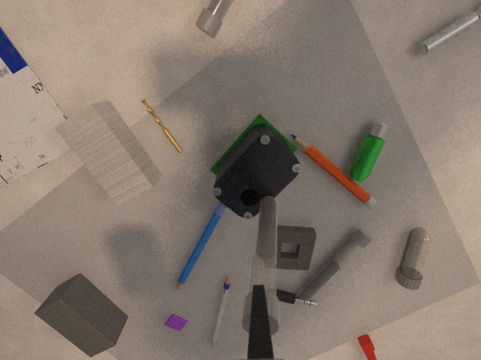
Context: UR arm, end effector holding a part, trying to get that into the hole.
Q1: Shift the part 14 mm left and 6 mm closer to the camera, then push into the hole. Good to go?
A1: No. Tilt the part's tail end 8.1 degrees right and 2.9 degrees closer to the camera, pivoting on its tip. Then make that move, and push it straight in.
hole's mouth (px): (250, 197)
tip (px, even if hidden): (269, 202)
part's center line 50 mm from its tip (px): (266, 243)
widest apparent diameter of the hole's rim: 19 px
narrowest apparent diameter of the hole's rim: 17 px
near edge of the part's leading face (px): (268, 195)
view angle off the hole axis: 25.9 degrees
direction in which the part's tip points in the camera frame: [0.12, -0.45, 0.88]
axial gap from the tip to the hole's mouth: 1 mm
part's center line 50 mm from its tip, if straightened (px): (276, 239)
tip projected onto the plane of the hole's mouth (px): (268, 201)
